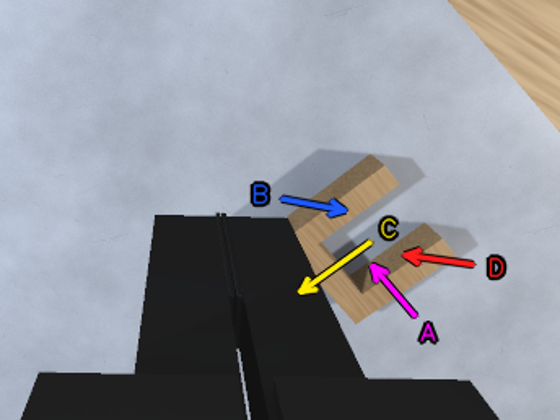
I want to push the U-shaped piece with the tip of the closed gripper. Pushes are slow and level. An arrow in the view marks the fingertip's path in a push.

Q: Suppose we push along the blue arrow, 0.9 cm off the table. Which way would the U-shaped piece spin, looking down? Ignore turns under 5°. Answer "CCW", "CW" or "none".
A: CW

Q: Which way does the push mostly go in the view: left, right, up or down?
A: right
